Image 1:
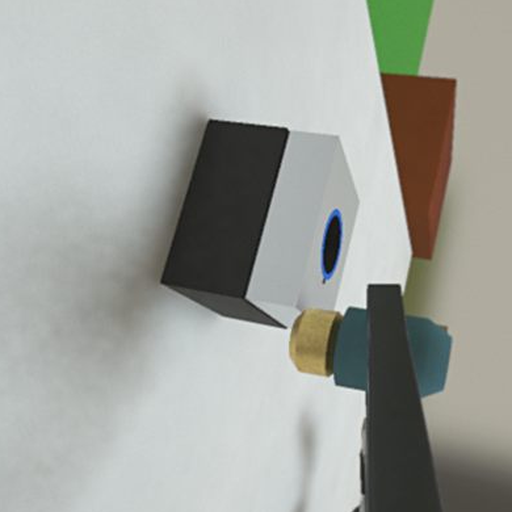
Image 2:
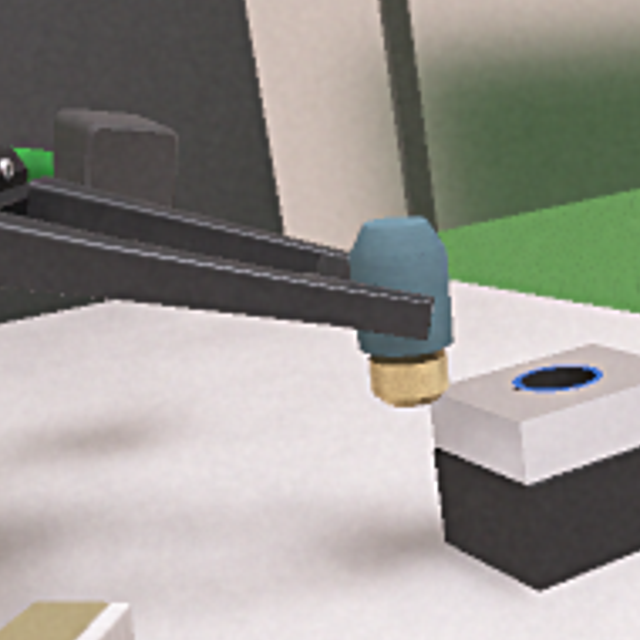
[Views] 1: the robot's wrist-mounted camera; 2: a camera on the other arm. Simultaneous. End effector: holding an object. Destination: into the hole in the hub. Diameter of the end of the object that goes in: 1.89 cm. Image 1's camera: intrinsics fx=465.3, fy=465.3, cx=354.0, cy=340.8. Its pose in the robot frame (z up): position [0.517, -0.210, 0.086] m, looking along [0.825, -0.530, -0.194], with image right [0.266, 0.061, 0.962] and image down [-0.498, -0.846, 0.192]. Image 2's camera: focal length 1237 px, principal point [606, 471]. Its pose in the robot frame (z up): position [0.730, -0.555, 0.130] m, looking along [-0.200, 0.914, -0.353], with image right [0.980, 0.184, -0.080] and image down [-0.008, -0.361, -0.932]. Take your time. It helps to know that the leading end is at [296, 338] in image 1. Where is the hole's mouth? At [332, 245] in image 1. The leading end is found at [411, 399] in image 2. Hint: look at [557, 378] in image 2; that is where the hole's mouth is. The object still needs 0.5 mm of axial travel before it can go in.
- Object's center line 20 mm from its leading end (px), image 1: [364, 349]
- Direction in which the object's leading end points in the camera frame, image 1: [-0.97, -0.16, 0.16]
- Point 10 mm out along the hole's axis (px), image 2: [554, 339]
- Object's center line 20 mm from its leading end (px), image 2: [404, 319]
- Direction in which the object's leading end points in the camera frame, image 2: [0.03, 0.93, 0.36]
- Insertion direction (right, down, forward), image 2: [0.08, 0.93, 0.35]
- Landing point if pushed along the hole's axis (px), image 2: [411, 400]
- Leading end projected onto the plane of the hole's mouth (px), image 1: [294, 337]
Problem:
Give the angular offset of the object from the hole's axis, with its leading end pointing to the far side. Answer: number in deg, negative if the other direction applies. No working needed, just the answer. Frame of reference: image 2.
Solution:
0.5
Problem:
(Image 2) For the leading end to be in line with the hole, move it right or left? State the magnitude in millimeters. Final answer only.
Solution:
36.5 mm right
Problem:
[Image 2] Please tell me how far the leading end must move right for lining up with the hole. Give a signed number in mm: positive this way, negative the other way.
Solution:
36.5
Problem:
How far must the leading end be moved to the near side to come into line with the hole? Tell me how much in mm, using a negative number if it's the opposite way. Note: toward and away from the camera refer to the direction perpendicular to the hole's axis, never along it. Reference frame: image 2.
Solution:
-5.6
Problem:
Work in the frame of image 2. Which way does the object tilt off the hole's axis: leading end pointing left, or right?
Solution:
Left
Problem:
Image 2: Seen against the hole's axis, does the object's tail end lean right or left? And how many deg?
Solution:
2.6 degrees right
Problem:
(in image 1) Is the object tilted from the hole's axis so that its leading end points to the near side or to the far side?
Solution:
Near side
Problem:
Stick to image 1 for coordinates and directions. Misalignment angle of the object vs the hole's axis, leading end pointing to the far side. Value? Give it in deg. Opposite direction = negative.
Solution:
-2.2
